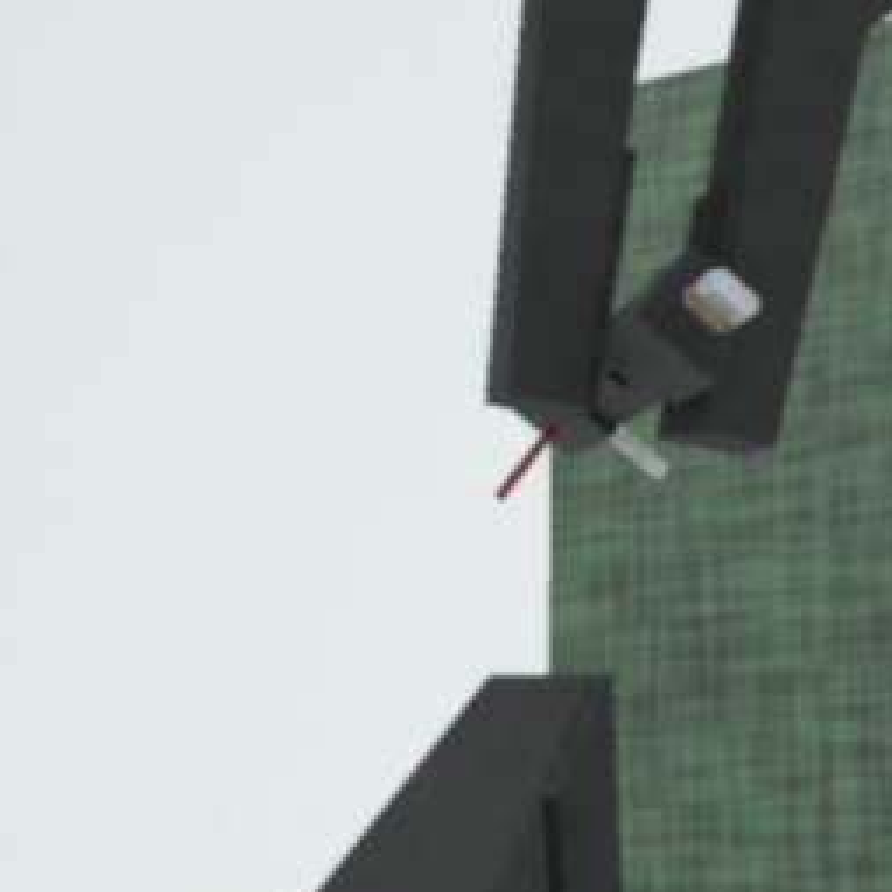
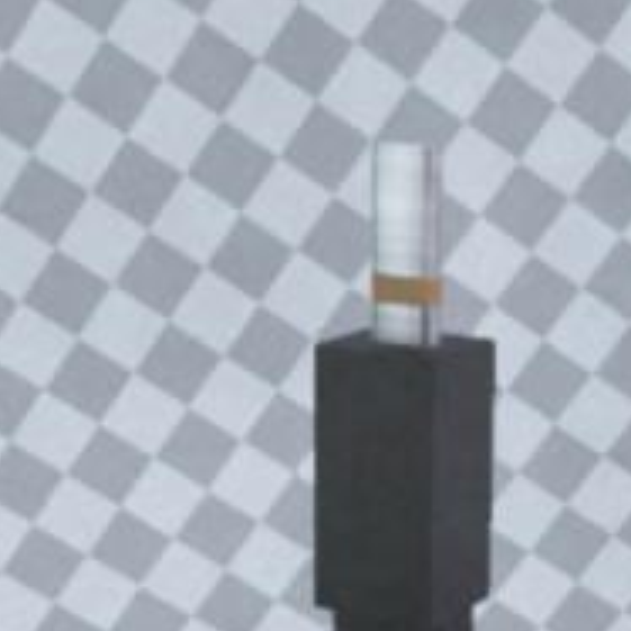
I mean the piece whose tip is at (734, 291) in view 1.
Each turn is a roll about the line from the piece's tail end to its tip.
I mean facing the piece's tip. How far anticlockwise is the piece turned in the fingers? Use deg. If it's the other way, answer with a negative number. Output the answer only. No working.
-29
